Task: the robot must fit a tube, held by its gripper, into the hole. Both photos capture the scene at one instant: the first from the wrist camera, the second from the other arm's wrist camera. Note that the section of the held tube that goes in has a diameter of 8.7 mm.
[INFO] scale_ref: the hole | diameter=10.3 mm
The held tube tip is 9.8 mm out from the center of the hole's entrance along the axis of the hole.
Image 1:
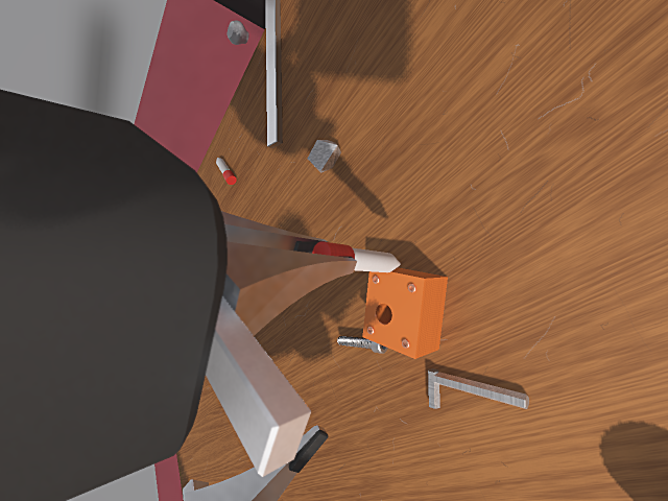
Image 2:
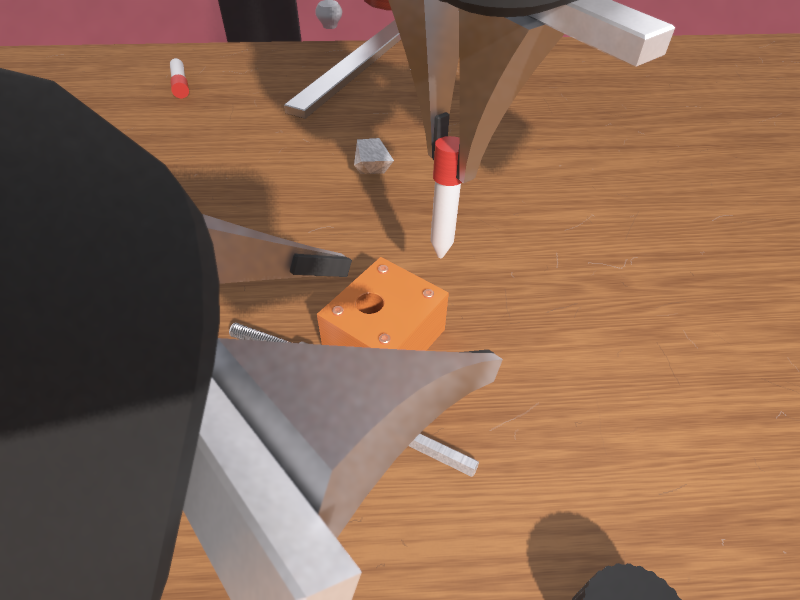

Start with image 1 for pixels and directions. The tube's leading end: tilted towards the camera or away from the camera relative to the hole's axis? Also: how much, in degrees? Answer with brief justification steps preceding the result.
If it were straight, the tube would be seen about 35° from end-on
It's seen about 36° from end-on
Its tail end leans 36 - 35 = 1° away from the camera, so its leading end points towards the camera
Final answer: 1° towards
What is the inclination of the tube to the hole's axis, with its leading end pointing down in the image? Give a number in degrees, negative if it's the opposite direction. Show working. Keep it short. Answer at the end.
Leading end at (398, 263)
20 mm back along its center line: (369, 260)
If it were straight, that would be at (369, 264)
The difference has a component of 3.3 px up in the image
At about 2.44 px/mm, that's 3.3 / 2.44 = 1.4 mm
Its tail end leans asin(1.4 / 20) = 4° that way, so its leading end points down in the image
Final answer: 4
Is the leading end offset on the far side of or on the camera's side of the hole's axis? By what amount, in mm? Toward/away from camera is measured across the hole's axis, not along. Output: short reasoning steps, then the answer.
Image 1: leading end at (398, 263), hole at (383, 313)
Image 2: leading end at (440, 256), hole at (369, 302)
Let g be the gap along the axis, d the offset away from image 1's camera, and s the offset downward in image 1
s ≈ -22.8 mm
In image 1 it looks -11.2 mm out along the axis: 0.62 g + 0.78 d + 0.09 s = -11.2
In image 2 it looks 27.4 mm across the axis (right is positive): -0.91 d - 0.41 s = 27.4
Solving: g = 10.2 mm, d = -19.8 mm
Final answer: 19.8 mm to the camera's side
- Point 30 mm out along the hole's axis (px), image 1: (341, 321)
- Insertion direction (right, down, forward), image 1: [0.72, 0.02, 0.69]
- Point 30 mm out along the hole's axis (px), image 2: (366, 242)
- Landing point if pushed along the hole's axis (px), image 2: (438, 274)
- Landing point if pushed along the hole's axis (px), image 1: (410, 263)
